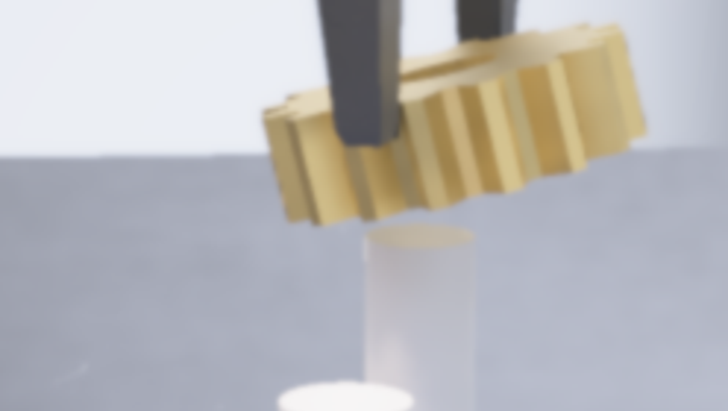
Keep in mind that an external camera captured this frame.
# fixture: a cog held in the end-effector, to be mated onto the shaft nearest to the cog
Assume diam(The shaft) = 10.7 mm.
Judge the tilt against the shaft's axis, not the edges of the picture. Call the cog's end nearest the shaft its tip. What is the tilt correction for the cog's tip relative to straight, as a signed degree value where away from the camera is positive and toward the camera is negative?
+3°

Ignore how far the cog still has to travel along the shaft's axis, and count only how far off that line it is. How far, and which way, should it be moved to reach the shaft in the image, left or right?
4.5 mm left

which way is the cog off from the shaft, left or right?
right

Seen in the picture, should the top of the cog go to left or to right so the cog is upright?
right

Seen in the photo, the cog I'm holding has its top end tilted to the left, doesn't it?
Yes

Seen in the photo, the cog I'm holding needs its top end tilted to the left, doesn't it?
No

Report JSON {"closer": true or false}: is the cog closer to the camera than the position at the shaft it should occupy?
{"closer": true}
